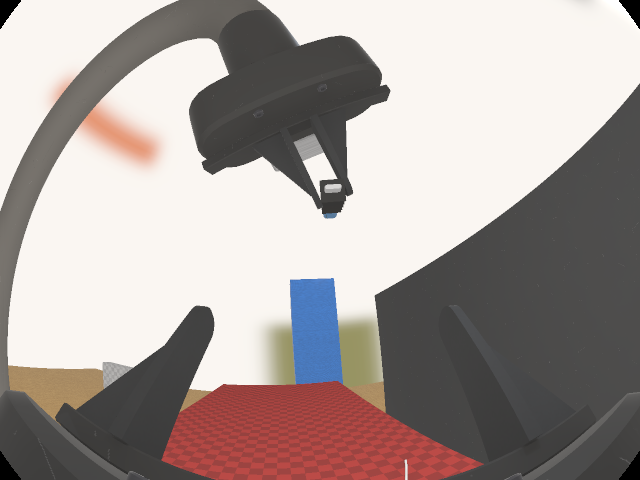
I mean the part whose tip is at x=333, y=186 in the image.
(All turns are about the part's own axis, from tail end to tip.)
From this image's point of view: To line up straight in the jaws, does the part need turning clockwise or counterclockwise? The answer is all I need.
Counterclockwise
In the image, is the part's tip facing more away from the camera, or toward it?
Toward
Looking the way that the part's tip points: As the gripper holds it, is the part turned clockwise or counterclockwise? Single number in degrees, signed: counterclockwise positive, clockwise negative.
19
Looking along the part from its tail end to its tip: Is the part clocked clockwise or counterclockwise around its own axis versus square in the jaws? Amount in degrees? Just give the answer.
19 deg counterclockwise
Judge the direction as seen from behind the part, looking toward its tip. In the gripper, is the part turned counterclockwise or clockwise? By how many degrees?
19 deg counterclockwise
